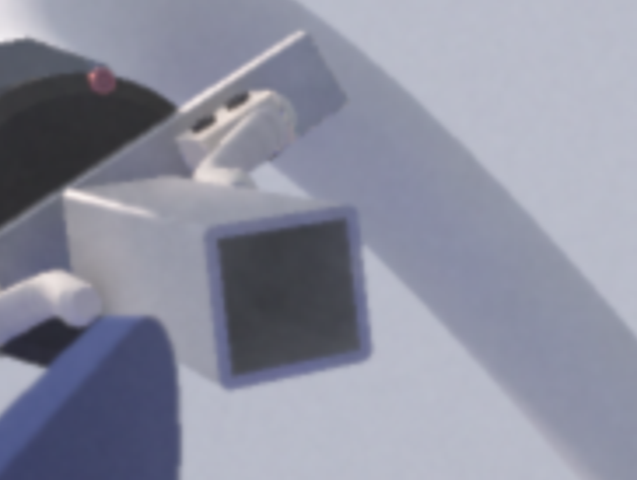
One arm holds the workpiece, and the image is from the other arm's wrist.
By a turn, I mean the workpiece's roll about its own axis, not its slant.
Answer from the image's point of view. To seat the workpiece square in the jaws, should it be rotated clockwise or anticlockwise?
anticlockwise
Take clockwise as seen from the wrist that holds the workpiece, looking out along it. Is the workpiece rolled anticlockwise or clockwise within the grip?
anticlockwise
